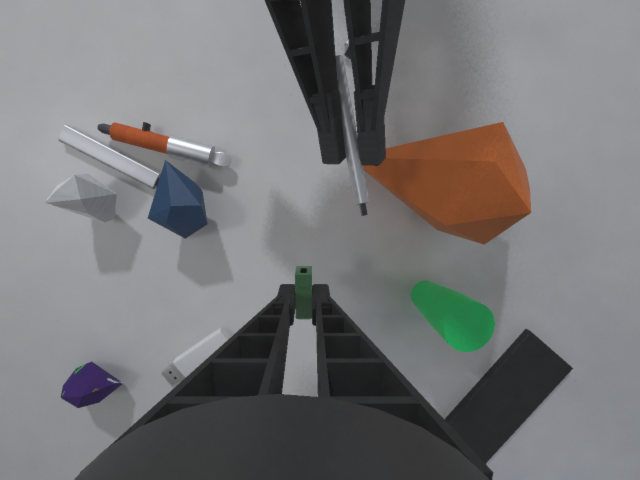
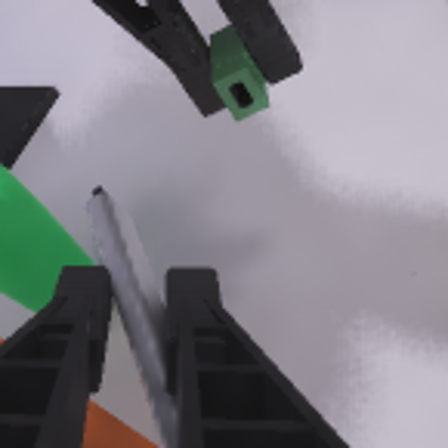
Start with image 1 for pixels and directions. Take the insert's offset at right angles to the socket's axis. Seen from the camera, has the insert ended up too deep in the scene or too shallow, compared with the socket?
Too shallow
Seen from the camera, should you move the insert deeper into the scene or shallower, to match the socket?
Deeper
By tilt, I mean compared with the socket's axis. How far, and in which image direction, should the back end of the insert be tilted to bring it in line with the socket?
12° to the right
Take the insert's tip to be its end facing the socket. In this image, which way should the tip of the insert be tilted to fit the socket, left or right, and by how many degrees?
Left, 12 degrees
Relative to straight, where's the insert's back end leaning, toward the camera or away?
It's leaning away from the camera.
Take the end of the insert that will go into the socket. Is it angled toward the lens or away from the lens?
Toward the lens
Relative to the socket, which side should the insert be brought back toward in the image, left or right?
Left
